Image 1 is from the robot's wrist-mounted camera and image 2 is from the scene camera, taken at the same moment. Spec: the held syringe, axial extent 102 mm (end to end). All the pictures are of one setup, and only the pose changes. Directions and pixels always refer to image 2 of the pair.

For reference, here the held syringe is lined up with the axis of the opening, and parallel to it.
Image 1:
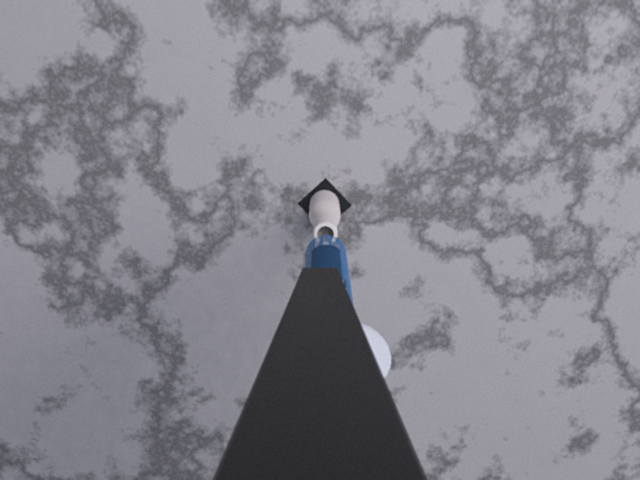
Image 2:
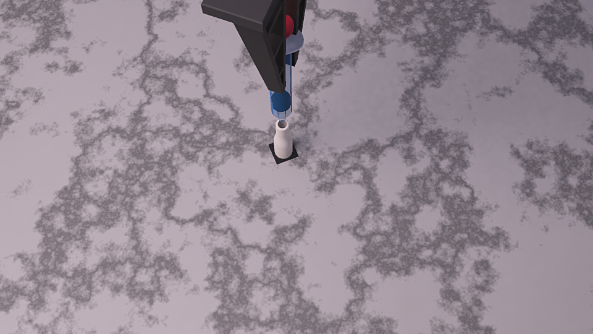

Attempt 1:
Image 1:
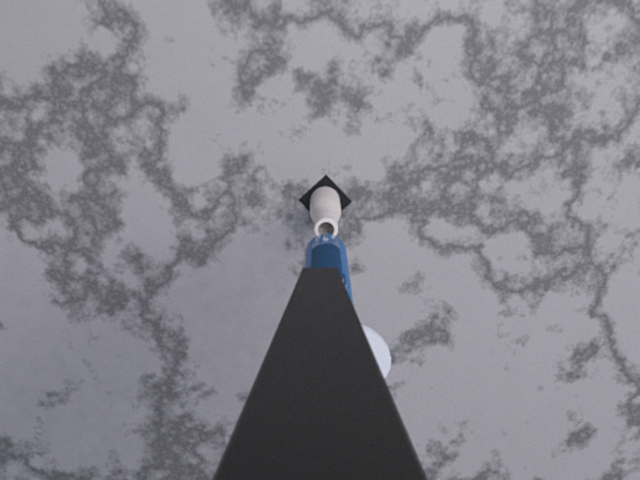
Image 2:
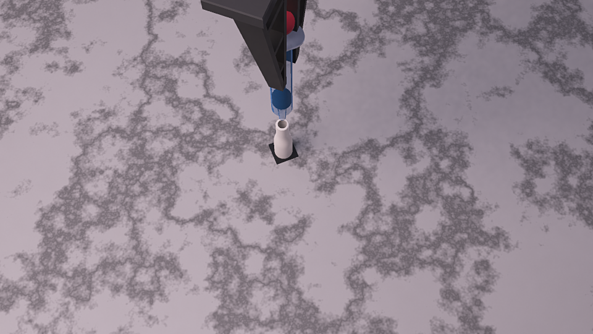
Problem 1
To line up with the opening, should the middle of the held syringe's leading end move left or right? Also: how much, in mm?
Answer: 0.3 mm left
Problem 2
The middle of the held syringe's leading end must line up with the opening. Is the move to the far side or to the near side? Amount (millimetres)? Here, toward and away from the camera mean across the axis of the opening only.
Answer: 0.1 mm to the near side
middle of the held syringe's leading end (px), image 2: [282, 117]
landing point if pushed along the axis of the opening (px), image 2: [282, 124]

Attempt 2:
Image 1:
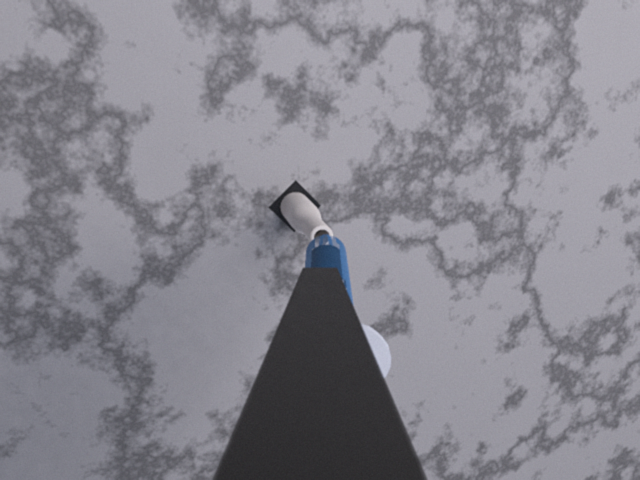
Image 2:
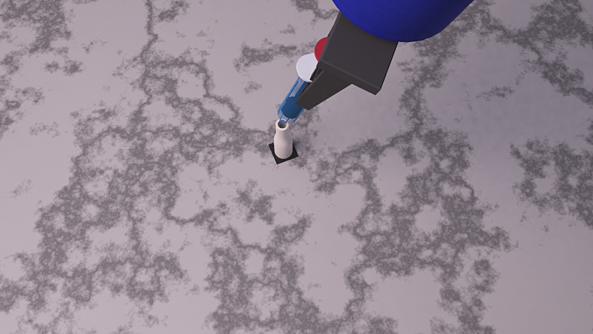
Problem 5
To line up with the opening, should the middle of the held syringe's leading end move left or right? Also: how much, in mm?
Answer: 0.3 mm left
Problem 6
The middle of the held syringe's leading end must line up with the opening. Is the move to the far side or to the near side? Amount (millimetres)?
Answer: 2.3 mm to the far side
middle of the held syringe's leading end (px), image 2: [282, 121]
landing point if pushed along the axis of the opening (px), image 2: [282, 127]

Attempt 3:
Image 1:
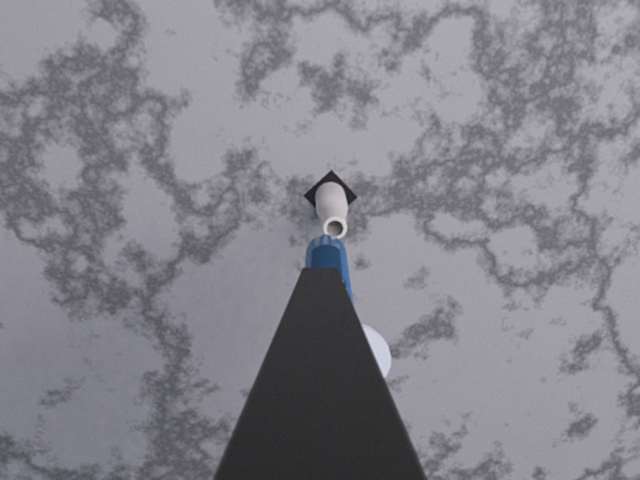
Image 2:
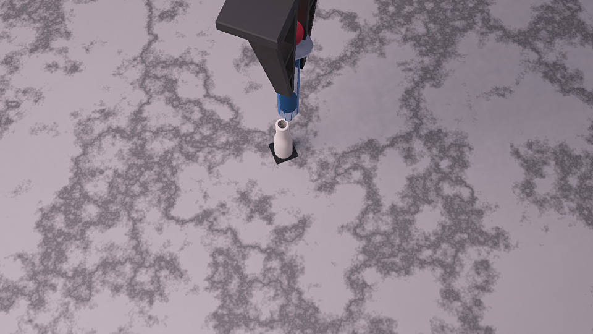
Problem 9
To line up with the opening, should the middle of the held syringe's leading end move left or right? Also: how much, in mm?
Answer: 4.0 mm left
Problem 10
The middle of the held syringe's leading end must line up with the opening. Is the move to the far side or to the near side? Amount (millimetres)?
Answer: 0.4 mm to the near side
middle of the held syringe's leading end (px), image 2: [288, 118]
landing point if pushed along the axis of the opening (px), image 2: [288, 123]

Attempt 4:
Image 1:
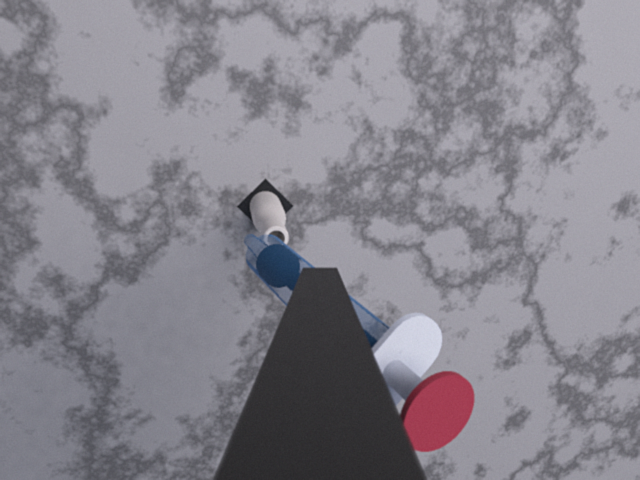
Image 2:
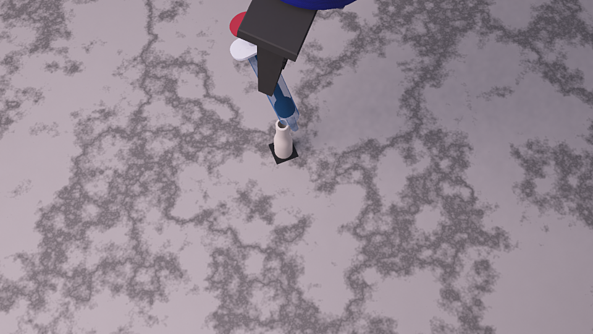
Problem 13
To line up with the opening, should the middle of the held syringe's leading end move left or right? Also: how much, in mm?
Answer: 8.1 mm left
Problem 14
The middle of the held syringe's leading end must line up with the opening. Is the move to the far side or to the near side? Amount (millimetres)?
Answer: 3.7 mm to the far side
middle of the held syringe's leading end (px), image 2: [295, 128]
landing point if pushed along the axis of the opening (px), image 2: [295, 129]
